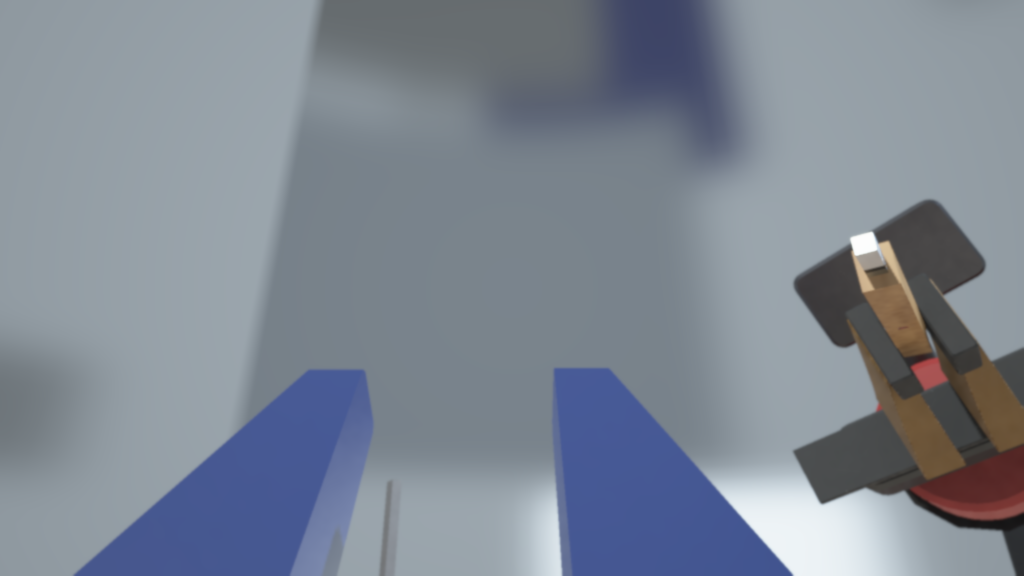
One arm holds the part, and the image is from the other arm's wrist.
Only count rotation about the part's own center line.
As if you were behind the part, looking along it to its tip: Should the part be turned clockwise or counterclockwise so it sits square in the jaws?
clockwise

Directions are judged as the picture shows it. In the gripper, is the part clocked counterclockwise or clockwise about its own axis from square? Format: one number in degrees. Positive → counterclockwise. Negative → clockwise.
-16

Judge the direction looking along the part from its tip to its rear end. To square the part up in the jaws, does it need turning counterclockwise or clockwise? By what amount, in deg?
counterclockwise, 16°

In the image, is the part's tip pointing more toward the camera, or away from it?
toward

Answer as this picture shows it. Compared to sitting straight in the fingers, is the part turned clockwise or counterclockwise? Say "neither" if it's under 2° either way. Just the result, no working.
clockwise
